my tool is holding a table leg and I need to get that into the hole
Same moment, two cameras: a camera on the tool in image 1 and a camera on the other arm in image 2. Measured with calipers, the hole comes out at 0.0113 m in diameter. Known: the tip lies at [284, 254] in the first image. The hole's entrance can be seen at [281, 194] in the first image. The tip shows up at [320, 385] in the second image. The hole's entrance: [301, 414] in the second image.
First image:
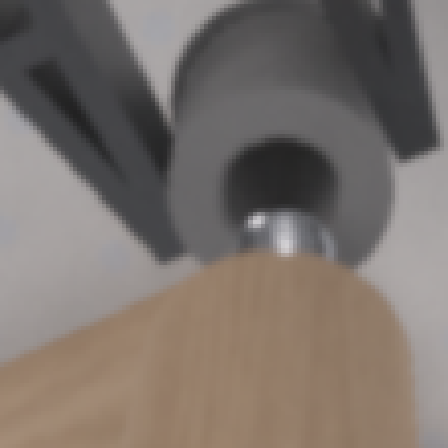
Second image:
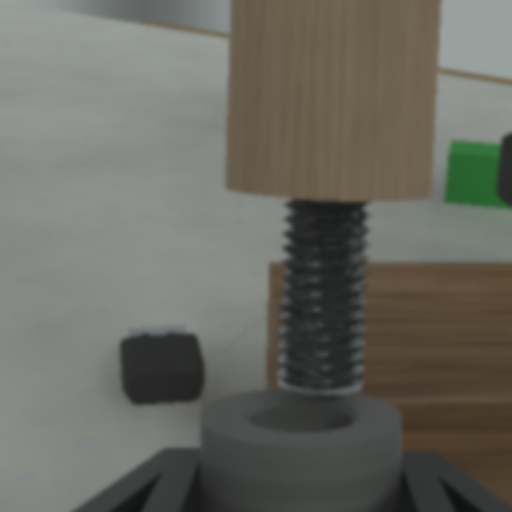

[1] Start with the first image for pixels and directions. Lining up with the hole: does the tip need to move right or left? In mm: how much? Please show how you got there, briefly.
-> Tip at [284, 254], hole at [281, 194]
Gap along the axis ≈ 1.8 mm
Pushed straight in, it lands at [284, 246]
Its miss has a component of 3.6 px right
Scale that way ≈ 10.38 px/mm
Offset = 3.6 / 10.38 = 0.3 mm
=> 0.3 mm left
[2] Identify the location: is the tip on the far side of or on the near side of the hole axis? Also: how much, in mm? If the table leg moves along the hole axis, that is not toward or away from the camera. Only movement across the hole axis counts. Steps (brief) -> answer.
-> The first image: tip at [284, 254], hole at [281, 194]
The second image: tip at [320, 385], hole at [301, 414]
Let g be the gap along the axis, d the offset away from the first image's camera, and s the offset to the right in the first image
s ≈ 0.3 mm
In the first image it looks 5.7 mm out along the axis: 0.41 g + 0.91 d = 5.7
In the second image it looks 3.2 mm out along the axis: 0.96 g + 0.26 d + 0.12 s = 3.2
Solving: g = 1.8 mm, d = 5.4 mm
=> 5.4 mm to the far side
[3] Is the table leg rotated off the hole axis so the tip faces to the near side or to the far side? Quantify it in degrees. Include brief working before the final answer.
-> If it were straight, the table leg would be seen about 26° from end-on
It's seen about 26° from end-on
Its back end leans 26 - 26 = 0°
=> 0°
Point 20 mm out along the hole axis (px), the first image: [280, 292]
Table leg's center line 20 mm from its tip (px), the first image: [278, 359]
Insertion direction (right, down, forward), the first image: [0.00, -0.39, 0.92]
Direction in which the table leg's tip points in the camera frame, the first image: [0.03, -0.39, 0.92]
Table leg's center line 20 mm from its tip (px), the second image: [327, 210]
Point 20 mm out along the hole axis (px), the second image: [304, 230]
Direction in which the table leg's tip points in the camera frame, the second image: [-0.04, 0.99, 0.12]
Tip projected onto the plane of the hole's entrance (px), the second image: [319, 401]
